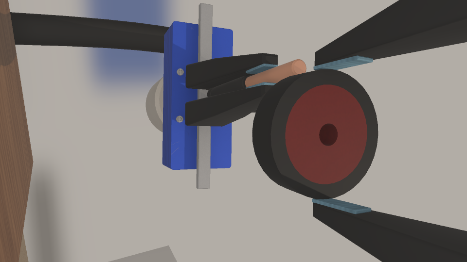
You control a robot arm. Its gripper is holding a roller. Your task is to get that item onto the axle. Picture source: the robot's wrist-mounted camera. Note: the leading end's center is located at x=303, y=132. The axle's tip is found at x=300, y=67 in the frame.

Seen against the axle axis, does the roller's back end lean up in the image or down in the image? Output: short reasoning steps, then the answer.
Leading end at x=303, y=132
10 mm back along its center line: x=319, y=134
If it were straight, that would be at x=320, y=132
The difference has a component of 1.0 px down in the image
At about 2.7 px/mm, that's 1.0 / 2.7 = 0.4 mm
Its back end leans asin(0.4 / 10) = 2° that way, so its leading end points up in the image
Answer: Down
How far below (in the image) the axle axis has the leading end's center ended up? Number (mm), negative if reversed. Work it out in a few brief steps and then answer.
Leading end at x=303, y=132, axle at x=300, y=67
Gap along the axis ≈ 1.5 mm
Pushed straight on, it lands at x=301, y=132
Its miss has a component of 64.7 px down in the image
Scale that way ≈ 2.5 px/mm
Offset = 64.7 / 2.5 = 25.9 mm
Answer: 25.9
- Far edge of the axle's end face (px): x=305, y=66
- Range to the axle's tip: 13.2 cm
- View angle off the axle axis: 36 deg
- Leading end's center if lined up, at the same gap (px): x=302, y=66
